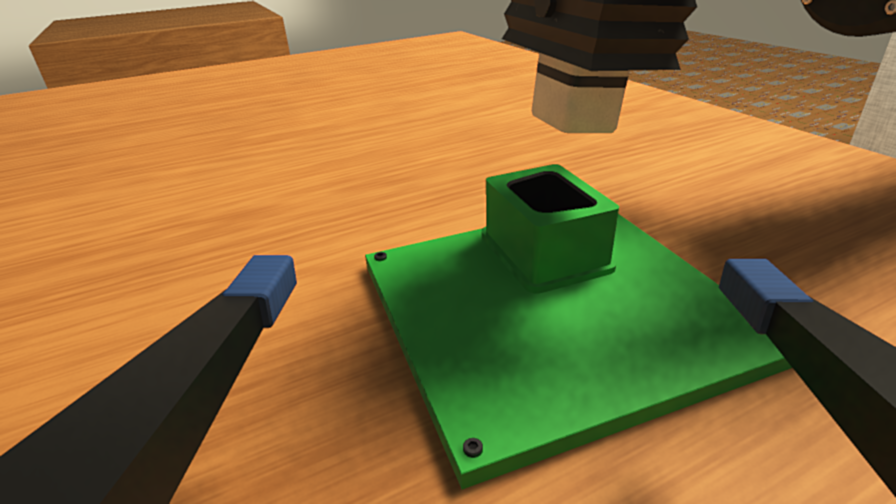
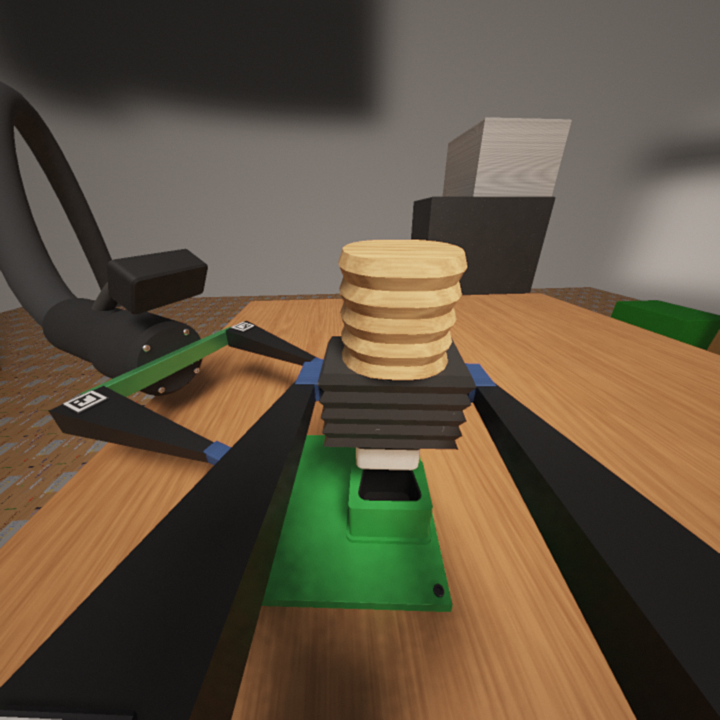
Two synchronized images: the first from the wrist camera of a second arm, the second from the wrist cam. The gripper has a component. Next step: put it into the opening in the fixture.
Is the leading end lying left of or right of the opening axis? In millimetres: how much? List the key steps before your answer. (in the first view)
Leading end at (569, 122), opening at (548, 191)
Gap along the axis ≈ 27.3 mm
Pushed straight in, it lands at (563, 192)
Its miss has a component of 15.4 px right
Scale that way ≈ 2.67 px/mm
Offset = 15.4 / 2.67 = 5.8 mm
Answer: right, 5.8 mm
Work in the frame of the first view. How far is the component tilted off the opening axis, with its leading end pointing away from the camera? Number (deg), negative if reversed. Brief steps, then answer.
If it were straight, the component would be seen about 71° from end-on
It's seen about 75° from end-on
Its top leans 75 - 71 = 4° away from the camera, so its leading end points towards the camera
Answer: -4
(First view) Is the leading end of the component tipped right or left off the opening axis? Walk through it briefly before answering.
Leading end at (569, 122)
30 mm back along its center line: (585, 30)
If it were straight, that would be at (577, 31)
The difference has a component of 8.3 px right
At about 3.18 px/mm, that's 8.3 / 3.18 = 2.6 mm
Its top leans asin(2.6 / 30) = 5° that way, so its leading end points left
Answer: left
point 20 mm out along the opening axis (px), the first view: (551, 141)
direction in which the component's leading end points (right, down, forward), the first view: [-0.05, 0.87, 0.50]
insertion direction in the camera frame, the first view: [0.04, 0.84, 0.54]
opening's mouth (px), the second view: (388, 482)
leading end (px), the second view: (386, 453)
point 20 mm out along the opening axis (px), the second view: (390, 456)
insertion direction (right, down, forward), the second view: [0.01, 0.89, 0.45]
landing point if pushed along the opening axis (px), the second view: (384, 489)
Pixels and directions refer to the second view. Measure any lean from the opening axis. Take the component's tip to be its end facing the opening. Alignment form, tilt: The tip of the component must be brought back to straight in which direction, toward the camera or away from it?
The tip must be brought back 6° toward the camera.
